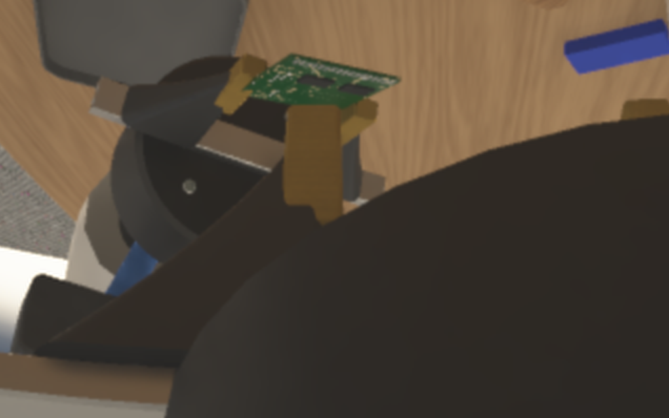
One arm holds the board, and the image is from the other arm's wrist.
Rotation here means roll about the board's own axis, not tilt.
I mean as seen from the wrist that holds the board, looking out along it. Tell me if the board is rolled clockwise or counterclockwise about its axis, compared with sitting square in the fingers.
Clockwise

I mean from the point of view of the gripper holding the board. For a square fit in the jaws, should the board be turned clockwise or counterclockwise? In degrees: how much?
10° counterclockwise

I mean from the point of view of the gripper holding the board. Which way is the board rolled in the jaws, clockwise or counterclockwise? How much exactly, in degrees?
10° clockwise

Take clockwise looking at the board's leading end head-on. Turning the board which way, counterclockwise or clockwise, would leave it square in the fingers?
Clockwise

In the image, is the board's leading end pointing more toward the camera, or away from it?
Toward
